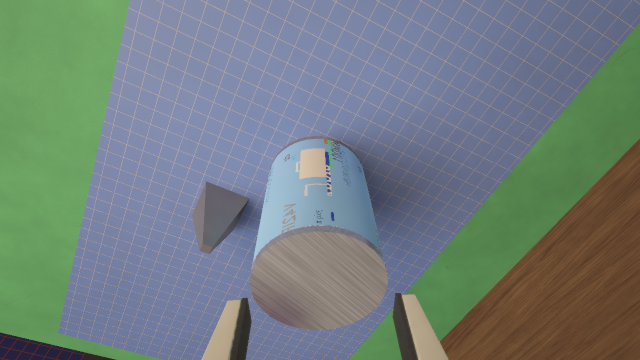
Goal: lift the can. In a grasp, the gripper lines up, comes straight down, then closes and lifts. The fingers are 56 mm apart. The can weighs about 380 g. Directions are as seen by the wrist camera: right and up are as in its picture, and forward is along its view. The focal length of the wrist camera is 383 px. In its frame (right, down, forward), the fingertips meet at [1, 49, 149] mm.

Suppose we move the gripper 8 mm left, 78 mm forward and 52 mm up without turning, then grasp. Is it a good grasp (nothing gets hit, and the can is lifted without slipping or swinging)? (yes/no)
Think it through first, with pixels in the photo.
Open fingertips: [260, 177] and [355, 174]
Their height above the table: 61 mm
Way in: clear.
The fingers overlap it by 49 mm from their tips.
They meet a corner or a slope.
That's too steep for friction to hold.
Answer: no

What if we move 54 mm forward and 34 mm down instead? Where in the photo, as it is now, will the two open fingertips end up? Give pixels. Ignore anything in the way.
[268, 339] and [374, 336]

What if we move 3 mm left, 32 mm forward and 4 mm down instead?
[256, 294] and [375, 290]

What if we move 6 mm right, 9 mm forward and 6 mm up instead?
[267, 286] and [403, 282]

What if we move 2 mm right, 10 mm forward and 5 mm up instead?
[259, 289] and [394, 285]

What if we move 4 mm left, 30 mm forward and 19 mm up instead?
[252, 246] and [372, 242]

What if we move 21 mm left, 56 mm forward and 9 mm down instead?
[230, 290] and [335, 287]

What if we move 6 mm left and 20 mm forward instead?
[245, 294] and [372, 290]
